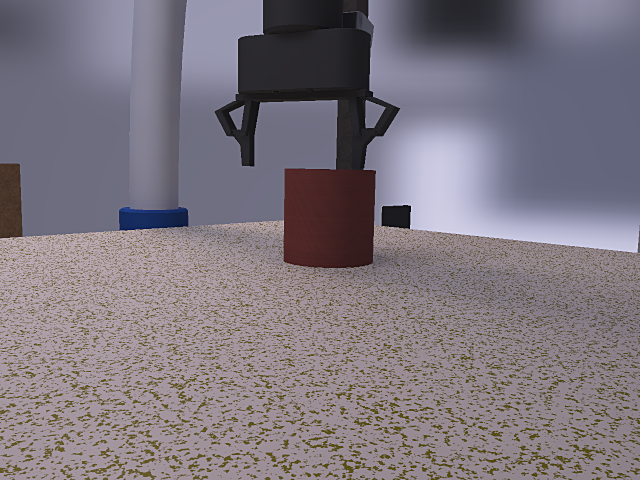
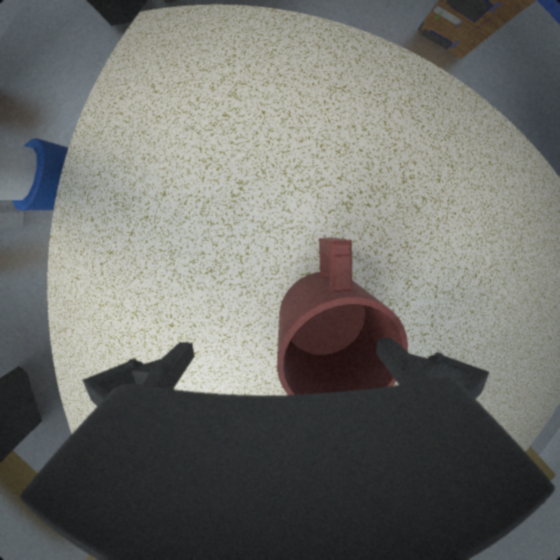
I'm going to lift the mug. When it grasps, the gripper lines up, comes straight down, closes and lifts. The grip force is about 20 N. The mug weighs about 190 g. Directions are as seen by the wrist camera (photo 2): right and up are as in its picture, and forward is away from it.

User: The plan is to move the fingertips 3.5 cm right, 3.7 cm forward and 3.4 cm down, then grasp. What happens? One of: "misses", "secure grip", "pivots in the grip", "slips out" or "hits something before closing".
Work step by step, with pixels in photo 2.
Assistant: Open fingertips: (262, 382) and (396, 373)
Their height above the table: 4.9 cm
Way in: clear.
The fingers overlap it by 2.9 cm from their tips.
They meet a corner or a slope.
That's too steep for friction to hold.
Answer: slips out

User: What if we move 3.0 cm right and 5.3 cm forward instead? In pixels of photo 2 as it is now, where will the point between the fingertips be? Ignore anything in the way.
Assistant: (323, 330)

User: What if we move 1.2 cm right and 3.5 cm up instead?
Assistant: (309, 284)

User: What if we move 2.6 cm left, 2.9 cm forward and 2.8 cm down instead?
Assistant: (245, 378)

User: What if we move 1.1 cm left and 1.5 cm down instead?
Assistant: (264, 377)
